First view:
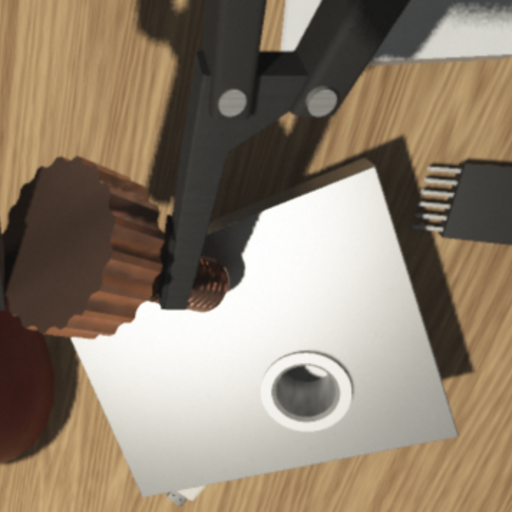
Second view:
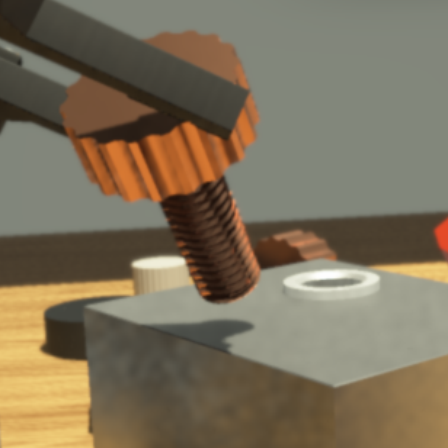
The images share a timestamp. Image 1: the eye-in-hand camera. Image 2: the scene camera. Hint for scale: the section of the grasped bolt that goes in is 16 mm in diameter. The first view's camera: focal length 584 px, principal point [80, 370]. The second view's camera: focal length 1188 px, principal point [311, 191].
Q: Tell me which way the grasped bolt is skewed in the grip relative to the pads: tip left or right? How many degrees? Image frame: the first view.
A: Right, 46.6°
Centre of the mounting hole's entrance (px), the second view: [331, 279]
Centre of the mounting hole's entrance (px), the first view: [305, 393]
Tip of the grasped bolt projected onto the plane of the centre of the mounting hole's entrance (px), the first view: [211, 279]
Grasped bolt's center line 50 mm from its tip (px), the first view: [78, 252]
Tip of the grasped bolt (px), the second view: [229, 281]
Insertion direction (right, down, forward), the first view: [0.36, -0.36, 0.86]
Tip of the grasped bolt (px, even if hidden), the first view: [206, 286]
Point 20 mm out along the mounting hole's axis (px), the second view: [328, 206]

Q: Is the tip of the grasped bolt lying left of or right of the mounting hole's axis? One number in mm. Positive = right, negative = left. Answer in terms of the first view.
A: -35.4

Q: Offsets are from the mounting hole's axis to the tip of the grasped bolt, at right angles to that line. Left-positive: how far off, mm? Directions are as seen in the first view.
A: 35.4 mm

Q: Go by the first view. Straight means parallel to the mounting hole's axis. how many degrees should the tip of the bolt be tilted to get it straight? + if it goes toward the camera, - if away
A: +16.2°

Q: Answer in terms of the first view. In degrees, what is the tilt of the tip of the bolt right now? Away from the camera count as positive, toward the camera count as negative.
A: +16.2°

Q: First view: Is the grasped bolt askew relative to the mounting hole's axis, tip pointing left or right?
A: Right
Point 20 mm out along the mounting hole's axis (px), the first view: [303, 422]

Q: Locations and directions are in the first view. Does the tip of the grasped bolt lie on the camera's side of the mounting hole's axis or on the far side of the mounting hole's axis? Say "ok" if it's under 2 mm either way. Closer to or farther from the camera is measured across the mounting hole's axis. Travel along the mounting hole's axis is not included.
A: Camera's side

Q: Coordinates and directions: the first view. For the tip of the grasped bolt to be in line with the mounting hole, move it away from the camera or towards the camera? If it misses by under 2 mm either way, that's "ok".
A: Away
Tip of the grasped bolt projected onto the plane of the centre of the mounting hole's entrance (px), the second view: [231, 317]
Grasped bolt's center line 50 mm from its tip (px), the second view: [162, 115]

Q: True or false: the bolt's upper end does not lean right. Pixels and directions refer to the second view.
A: true

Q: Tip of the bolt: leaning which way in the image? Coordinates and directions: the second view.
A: Right
